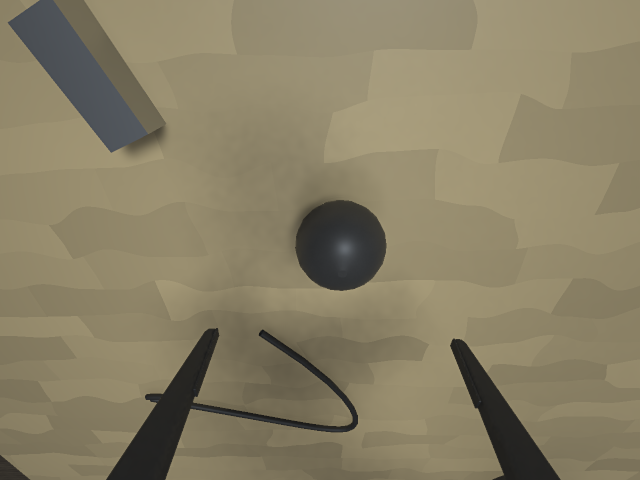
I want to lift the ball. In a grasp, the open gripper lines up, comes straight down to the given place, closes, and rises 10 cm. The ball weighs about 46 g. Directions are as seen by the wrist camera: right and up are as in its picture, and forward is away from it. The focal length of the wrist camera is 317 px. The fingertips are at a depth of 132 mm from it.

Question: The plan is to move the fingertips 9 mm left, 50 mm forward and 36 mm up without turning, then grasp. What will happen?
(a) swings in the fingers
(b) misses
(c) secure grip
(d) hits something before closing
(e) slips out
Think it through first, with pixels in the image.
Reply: Open fingertips: [230, 243] and [399, 251]
Their height above the table: 31 mm
Way in: clear.
The fingers overlap it by 22 mm from their tips.
Width at the pads: 50 mm
Once gripped, the pads press on it about 10° from head-on.
Weight: about 46 g
Center of mass: [340, 245], 1 mm horizontally from the middle of where it's gripped
The pads can hold that.
Answer: c
